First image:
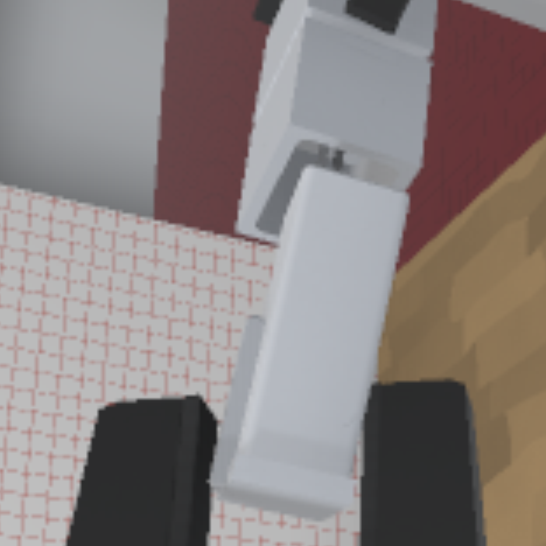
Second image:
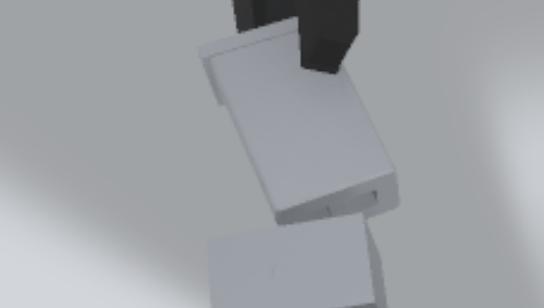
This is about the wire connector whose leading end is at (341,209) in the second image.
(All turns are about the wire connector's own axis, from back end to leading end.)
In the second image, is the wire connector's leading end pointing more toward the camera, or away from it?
Toward

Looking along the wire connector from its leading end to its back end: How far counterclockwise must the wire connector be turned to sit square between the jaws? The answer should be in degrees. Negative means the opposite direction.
-22.3
